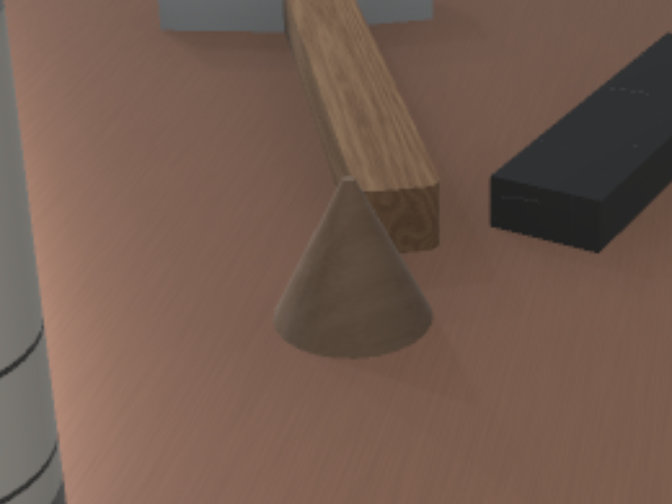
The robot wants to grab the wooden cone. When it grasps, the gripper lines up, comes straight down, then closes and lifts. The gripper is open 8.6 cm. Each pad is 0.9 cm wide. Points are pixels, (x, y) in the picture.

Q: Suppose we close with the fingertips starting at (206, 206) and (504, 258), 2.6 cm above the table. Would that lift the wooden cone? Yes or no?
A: Yes
